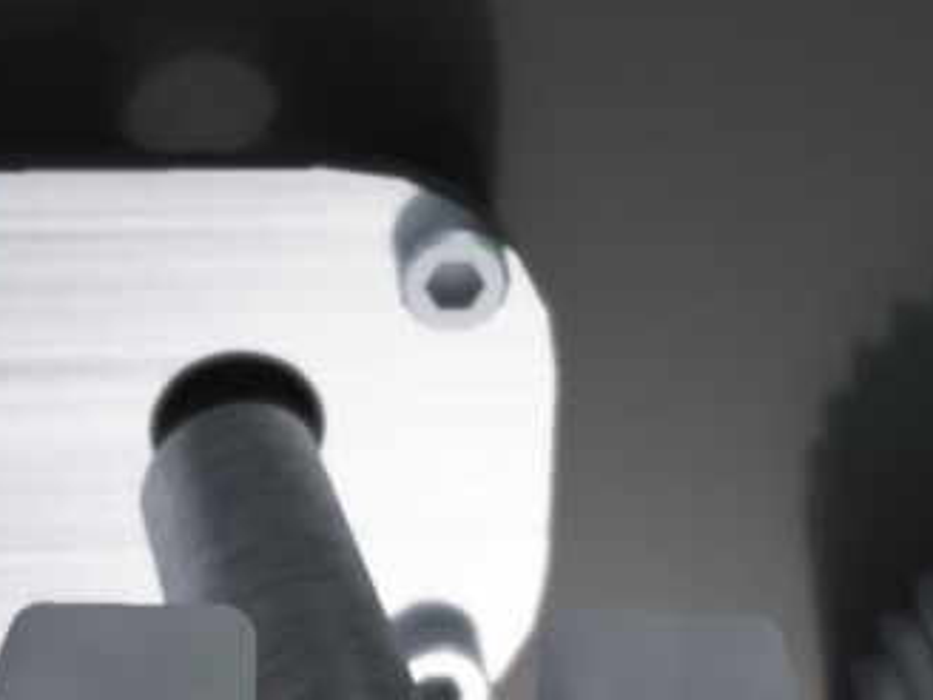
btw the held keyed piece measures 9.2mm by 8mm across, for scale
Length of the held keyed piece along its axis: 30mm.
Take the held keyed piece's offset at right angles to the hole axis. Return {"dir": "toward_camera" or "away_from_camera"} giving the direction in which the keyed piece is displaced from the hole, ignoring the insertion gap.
{"dir": "toward_camera"}

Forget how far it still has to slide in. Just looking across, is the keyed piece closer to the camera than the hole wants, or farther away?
closer

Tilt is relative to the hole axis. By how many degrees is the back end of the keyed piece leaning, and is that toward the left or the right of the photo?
13°, toward the right.
